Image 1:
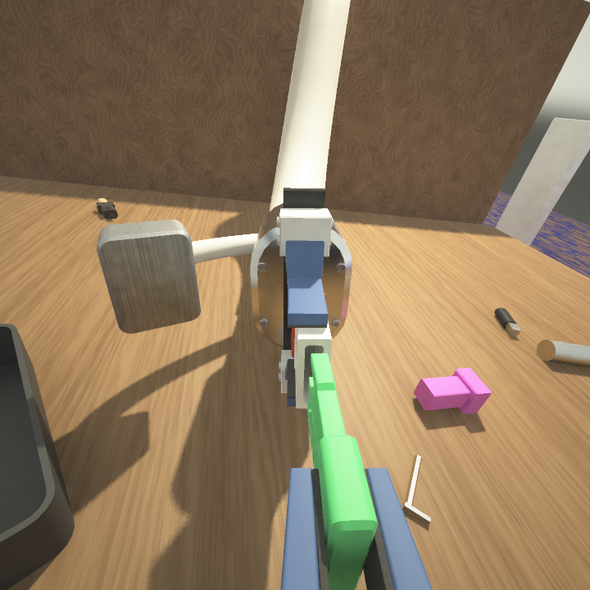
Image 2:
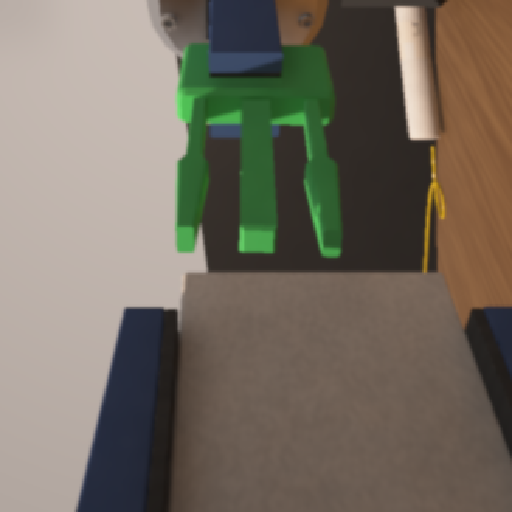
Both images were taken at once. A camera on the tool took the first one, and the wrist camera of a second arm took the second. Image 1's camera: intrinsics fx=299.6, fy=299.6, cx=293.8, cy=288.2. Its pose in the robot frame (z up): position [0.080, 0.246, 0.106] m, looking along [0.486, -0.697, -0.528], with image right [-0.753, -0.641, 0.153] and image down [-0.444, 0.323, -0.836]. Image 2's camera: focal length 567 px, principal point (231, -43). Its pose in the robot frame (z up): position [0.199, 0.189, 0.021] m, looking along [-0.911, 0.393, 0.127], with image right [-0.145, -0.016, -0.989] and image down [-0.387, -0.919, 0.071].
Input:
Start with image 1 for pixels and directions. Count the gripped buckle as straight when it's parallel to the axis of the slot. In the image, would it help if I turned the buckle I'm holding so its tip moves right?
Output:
Yes
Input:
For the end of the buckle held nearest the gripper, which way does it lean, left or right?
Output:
right
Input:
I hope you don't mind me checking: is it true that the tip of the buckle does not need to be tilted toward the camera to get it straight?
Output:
Yes
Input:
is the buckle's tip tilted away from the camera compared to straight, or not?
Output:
no
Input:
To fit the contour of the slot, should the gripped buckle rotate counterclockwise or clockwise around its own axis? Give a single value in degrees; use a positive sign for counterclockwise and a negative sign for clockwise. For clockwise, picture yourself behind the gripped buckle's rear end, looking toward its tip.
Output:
+1
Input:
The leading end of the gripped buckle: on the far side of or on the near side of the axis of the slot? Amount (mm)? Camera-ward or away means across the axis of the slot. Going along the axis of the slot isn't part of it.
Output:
Near side, 6.1 mm
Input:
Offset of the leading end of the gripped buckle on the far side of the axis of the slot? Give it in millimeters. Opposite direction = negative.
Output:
-6.1
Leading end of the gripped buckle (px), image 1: (316, 381)
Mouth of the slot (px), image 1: (312, 376)
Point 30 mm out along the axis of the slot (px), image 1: (320, 455)
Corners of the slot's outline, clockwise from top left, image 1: (305, 345), (323, 345), (319, 403), (302, 403)
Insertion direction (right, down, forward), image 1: [-0.02, -0.45, 0.89]
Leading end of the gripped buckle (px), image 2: (258, 241)
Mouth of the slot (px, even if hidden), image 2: (310, 302)
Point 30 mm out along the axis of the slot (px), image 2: (286, 134)
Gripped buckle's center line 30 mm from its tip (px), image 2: (255, 106)
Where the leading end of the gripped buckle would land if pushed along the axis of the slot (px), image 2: (262, 304)
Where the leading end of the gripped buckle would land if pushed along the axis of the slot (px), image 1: (314, 362)
